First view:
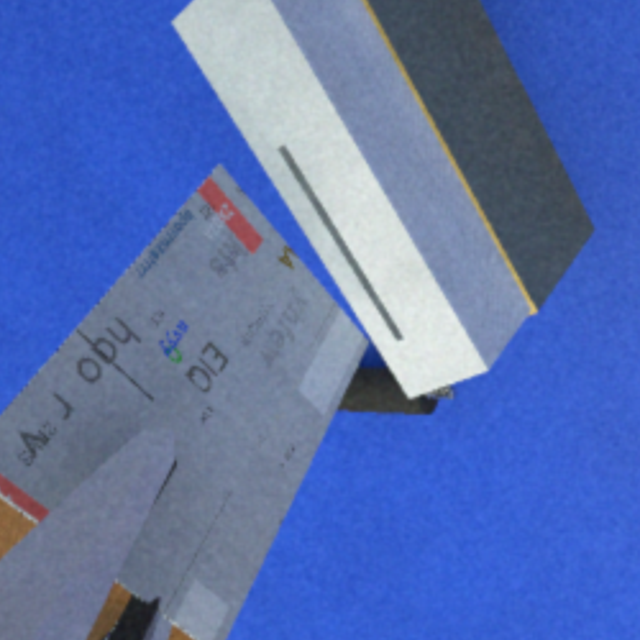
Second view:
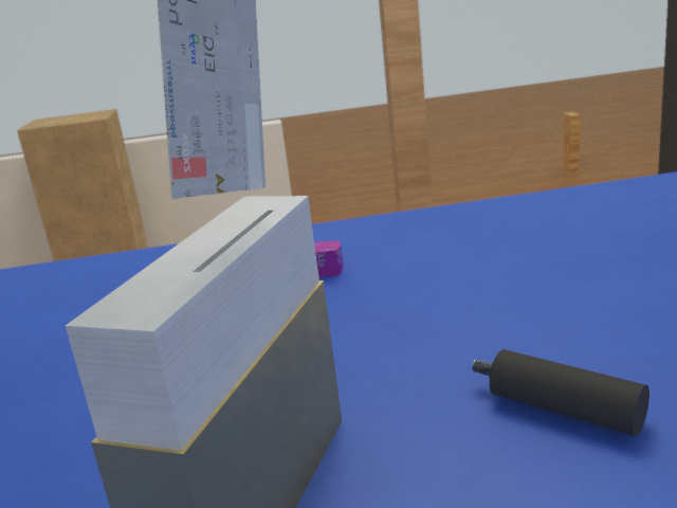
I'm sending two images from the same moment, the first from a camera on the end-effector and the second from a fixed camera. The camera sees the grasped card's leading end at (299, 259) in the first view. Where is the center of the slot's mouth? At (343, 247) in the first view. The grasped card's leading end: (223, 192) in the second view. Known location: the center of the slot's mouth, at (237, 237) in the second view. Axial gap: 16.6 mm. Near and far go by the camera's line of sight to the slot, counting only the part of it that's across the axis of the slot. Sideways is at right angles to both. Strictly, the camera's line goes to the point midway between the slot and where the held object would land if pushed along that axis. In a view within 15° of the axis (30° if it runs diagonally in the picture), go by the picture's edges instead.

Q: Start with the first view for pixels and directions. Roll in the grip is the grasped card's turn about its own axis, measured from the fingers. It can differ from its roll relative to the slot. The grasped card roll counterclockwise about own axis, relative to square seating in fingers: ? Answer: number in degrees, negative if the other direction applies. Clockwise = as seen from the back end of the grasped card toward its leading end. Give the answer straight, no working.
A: 32.4
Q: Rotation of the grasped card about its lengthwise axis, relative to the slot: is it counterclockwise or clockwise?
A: Clockwise
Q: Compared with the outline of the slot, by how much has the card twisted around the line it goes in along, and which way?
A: Clockwise, 2.7°.
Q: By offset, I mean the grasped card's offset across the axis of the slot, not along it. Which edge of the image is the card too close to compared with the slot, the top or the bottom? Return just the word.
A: top
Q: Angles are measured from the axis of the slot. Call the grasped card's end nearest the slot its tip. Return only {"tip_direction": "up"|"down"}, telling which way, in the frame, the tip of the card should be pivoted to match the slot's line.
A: {"tip_direction": "down"}
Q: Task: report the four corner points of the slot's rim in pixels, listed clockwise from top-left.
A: (277, 148), (284, 143), (404, 339), (397, 342)
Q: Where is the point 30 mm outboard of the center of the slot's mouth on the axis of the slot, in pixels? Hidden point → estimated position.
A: (277, 298)
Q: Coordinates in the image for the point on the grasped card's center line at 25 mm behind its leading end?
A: (255, 328)
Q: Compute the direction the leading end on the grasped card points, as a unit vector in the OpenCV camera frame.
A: [0.26, -0.71, 0.65]
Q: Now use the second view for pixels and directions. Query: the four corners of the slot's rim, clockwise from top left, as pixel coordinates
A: (192, 271), (268, 209), (274, 209), (200, 271)
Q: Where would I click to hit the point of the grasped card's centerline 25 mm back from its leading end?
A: (218, 111)
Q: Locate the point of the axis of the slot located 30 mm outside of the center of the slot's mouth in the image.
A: (222, 148)
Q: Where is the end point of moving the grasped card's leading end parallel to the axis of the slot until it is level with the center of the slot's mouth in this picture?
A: (232, 242)
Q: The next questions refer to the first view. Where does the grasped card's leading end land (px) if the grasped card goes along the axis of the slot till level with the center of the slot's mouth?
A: (334, 234)
